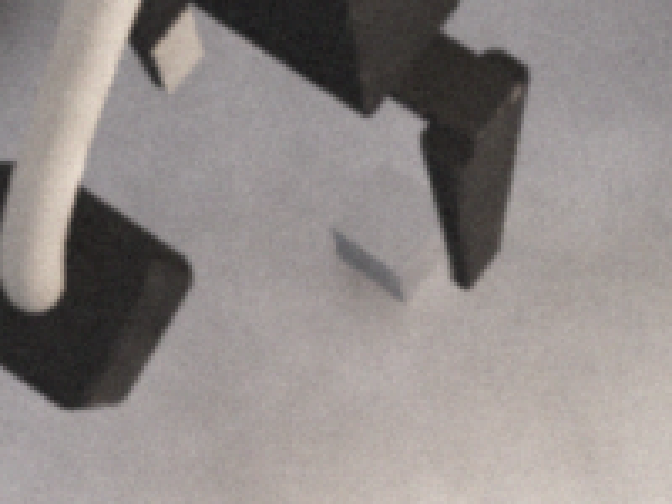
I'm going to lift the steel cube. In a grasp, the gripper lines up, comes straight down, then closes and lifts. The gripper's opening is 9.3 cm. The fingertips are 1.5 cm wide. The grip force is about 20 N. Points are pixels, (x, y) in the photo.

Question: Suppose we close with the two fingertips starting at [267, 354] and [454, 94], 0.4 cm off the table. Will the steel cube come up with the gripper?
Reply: Yes
